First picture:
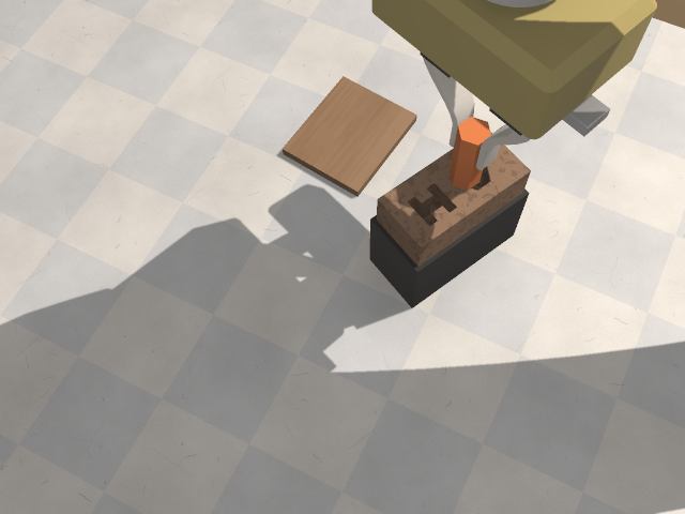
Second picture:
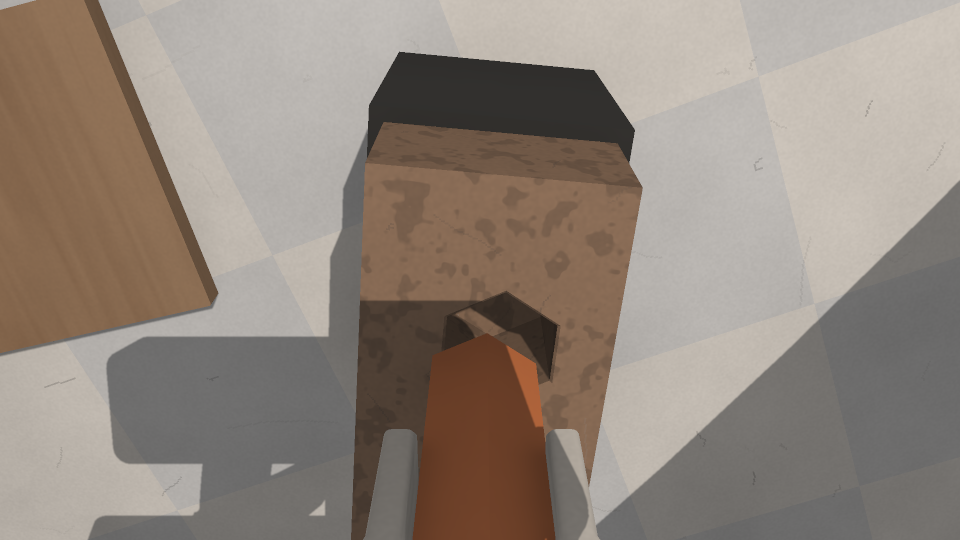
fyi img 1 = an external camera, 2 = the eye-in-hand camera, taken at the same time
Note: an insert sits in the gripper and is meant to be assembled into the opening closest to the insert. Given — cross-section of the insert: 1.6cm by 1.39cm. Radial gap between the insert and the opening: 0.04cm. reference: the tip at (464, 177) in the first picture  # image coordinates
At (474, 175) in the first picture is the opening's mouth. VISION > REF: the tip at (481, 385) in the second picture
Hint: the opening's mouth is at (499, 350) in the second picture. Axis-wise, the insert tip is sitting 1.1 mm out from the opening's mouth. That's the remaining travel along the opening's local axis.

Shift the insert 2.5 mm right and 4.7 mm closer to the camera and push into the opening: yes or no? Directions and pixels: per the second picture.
Yes. It's already straight, so go ahead.
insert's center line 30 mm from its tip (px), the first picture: (472, 142)
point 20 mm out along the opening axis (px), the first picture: (479, 153)
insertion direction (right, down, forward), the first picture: [0.02, 0.44, 0.90]
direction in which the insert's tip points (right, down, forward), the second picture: [0.00, -0.40, 0.91]
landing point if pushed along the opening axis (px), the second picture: (481, 381)
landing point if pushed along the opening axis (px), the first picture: (464, 178)
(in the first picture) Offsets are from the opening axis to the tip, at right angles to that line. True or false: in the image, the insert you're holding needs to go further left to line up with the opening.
False
